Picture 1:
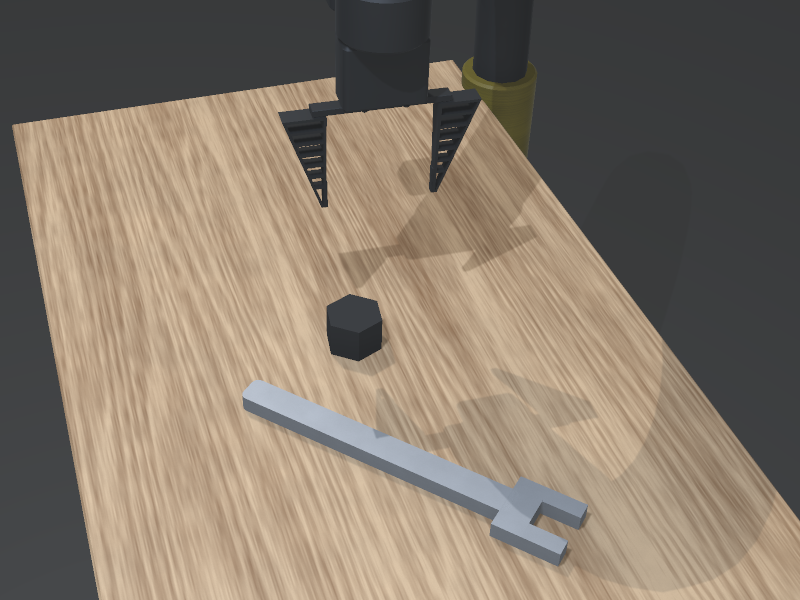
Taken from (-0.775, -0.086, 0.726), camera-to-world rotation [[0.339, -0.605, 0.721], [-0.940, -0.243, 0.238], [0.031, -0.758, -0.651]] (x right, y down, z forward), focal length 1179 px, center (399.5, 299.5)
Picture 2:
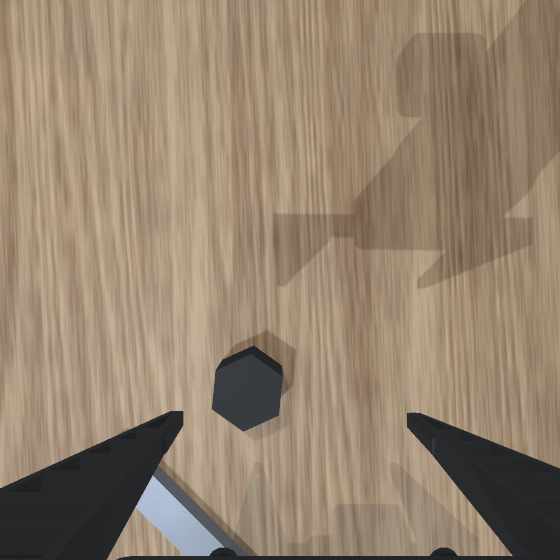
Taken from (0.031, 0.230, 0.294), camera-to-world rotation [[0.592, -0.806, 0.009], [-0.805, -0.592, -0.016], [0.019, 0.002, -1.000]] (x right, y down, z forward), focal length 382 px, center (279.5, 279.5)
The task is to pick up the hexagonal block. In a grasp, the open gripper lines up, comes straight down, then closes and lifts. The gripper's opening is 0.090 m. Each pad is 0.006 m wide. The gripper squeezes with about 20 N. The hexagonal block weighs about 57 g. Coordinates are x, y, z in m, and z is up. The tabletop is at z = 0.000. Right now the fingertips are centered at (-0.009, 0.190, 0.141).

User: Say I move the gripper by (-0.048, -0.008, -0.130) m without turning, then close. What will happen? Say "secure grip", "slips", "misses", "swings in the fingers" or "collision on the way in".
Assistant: slips

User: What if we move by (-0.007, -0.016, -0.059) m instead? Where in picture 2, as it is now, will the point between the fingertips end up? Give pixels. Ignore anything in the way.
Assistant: (305, 406)

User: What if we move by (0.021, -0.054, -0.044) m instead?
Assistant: (397, 417)

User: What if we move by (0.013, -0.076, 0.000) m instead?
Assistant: (465, 503)

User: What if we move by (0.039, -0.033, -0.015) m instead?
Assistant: (406, 378)
